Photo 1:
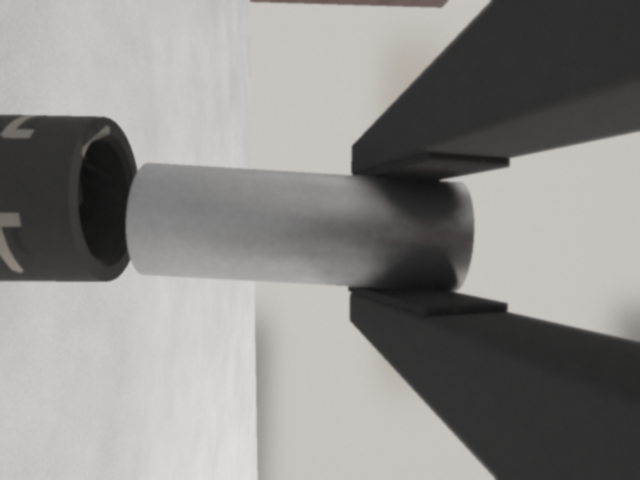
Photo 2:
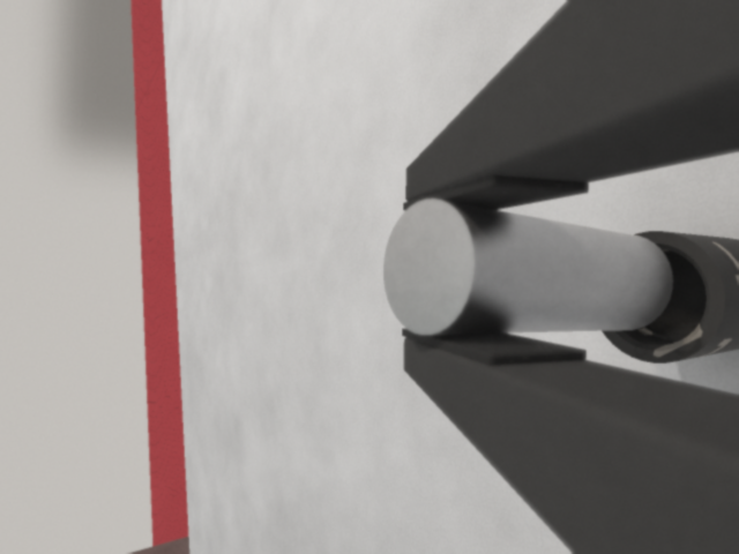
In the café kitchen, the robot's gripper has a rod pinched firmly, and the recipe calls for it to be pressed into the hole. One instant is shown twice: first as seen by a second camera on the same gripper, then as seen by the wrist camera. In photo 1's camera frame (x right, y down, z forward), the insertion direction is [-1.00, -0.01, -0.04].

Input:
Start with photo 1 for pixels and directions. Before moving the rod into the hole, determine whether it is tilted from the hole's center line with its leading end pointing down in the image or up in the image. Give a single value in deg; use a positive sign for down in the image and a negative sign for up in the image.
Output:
-3

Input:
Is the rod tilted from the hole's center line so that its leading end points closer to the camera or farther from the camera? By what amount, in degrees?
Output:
0 degrees

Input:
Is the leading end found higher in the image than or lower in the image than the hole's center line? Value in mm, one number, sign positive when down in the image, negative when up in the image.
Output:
3.0

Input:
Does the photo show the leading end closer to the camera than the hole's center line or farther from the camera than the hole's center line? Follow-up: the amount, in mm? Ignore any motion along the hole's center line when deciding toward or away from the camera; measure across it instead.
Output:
2.9 mm farther

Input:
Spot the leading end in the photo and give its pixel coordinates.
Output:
[148, 219]

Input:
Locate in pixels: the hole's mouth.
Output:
[110, 200]

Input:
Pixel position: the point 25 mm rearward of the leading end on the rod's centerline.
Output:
[299, 227]

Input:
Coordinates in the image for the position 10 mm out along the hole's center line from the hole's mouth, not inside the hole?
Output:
[174, 201]

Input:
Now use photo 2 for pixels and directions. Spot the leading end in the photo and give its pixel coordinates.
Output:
[623, 282]

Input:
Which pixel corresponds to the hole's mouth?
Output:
[651, 296]

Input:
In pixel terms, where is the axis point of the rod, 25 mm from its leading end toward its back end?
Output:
[543, 276]

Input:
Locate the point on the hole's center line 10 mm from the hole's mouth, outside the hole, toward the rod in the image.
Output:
[623, 298]

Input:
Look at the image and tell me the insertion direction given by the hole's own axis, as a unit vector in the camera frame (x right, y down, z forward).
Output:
[0.81, 0.00, 0.59]

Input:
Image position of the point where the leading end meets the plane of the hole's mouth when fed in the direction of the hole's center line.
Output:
[636, 282]

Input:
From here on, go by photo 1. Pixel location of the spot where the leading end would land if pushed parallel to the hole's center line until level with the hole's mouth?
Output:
[118, 218]
